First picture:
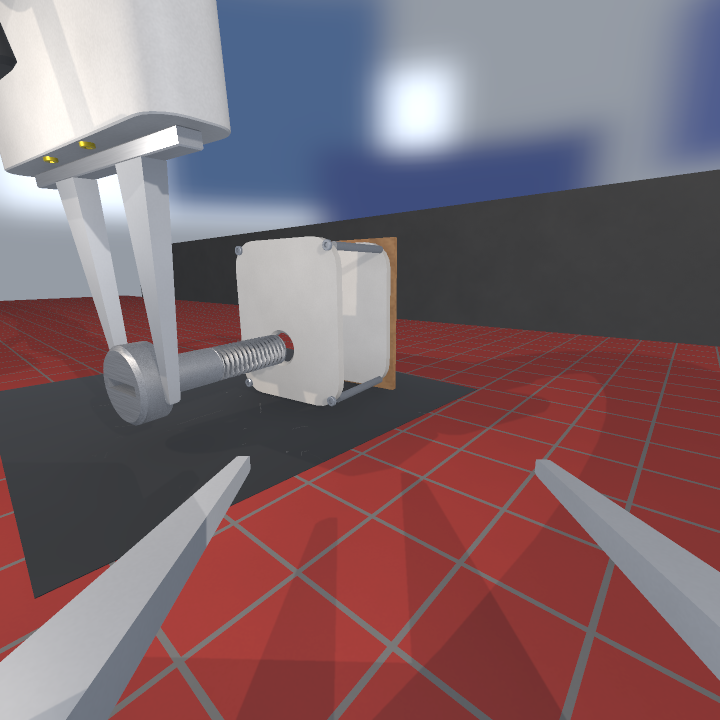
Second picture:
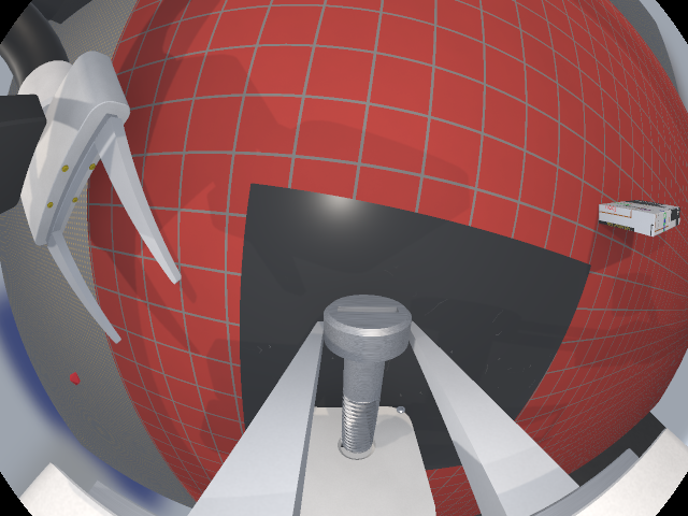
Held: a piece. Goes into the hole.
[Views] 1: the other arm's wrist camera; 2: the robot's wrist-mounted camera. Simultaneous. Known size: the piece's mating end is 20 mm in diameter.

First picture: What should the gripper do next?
It's lined up and straight, so push it straight in.
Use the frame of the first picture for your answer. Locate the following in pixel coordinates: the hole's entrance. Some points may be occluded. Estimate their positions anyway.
(280, 348)
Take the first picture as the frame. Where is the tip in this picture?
(276, 349)
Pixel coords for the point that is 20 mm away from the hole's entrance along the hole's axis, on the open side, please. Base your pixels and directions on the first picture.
(257, 353)
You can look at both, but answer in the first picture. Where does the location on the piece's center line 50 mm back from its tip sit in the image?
(209, 365)
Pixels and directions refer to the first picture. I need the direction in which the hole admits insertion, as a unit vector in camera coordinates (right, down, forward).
[0.56, -0.19, 0.81]
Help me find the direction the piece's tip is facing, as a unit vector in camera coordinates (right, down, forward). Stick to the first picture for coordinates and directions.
[0.57, -0.20, 0.80]
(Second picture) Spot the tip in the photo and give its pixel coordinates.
(357, 441)
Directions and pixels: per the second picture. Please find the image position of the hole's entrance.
(356, 444)
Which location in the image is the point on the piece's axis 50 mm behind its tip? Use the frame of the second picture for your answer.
(362, 387)
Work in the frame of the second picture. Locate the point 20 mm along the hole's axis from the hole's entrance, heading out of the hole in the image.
(358, 427)
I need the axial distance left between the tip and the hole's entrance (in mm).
4 mm
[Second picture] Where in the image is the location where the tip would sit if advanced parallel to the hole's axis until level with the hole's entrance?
(356, 444)
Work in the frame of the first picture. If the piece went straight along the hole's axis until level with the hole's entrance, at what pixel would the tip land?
(280, 348)
